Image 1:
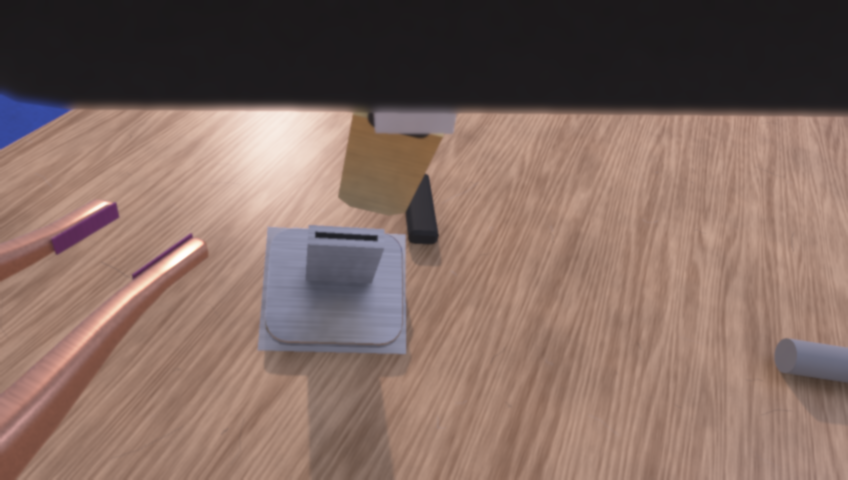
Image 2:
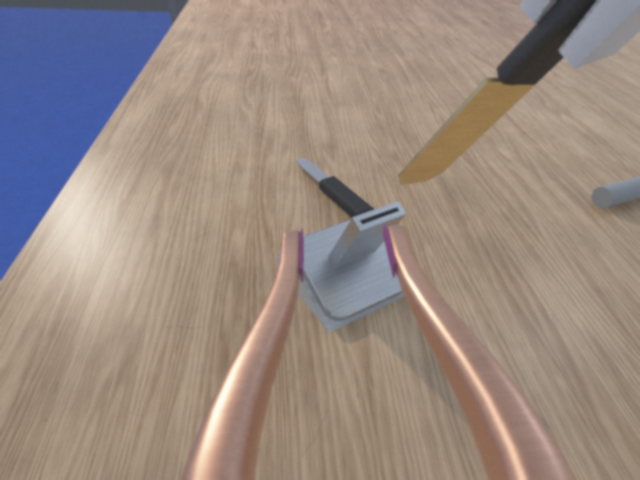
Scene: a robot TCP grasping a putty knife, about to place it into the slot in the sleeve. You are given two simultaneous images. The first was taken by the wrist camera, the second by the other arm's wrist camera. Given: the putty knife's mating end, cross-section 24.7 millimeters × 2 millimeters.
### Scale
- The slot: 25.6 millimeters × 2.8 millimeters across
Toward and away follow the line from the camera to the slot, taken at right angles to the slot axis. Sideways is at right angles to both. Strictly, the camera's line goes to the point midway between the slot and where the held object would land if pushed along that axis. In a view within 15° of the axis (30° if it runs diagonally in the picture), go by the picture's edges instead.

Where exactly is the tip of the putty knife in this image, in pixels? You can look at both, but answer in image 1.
[369, 210]
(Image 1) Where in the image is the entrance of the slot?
[346, 236]
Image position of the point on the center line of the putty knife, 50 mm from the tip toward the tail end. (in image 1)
[387, 155]
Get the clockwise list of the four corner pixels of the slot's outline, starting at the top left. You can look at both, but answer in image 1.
[315, 231], [377, 235], [377, 241], [314, 238]
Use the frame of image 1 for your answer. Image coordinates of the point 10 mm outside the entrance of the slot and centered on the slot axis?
[348, 227]
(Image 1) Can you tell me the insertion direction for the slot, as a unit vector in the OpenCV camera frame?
[-0.19, 0.36, 0.91]
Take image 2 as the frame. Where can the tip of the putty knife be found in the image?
[412, 182]
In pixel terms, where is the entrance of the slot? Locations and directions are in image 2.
[380, 215]
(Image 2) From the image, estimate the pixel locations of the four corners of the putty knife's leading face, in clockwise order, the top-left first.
[399, 183], [424, 180], [424, 181], [399, 185]
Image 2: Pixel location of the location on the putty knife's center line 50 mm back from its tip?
[474, 118]
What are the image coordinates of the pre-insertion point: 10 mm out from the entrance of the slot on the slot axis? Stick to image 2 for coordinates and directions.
[387, 205]
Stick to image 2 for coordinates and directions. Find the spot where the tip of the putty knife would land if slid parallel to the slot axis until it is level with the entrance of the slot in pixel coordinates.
[389, 212]
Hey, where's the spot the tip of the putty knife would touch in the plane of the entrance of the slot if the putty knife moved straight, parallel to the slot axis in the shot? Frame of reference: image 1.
[362, 238]
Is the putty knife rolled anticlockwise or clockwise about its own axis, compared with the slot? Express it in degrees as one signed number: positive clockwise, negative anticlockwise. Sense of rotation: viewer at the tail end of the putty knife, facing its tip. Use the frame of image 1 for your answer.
9.9
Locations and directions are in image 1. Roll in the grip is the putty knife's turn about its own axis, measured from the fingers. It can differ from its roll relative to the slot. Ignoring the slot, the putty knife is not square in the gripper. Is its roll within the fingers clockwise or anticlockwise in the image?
Clockwise
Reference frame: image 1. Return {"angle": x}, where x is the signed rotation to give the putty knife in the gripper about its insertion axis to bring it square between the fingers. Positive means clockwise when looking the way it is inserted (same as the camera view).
{"angle": -9.7}
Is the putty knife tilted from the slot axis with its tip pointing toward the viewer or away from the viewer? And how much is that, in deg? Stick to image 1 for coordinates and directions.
Away, 5.6°
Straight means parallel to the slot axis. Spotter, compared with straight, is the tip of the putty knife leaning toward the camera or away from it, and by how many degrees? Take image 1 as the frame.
Away from the camera, 5.6°
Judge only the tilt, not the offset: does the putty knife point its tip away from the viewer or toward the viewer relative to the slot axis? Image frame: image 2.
Away
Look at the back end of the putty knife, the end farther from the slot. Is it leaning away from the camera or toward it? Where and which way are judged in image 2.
Toward it
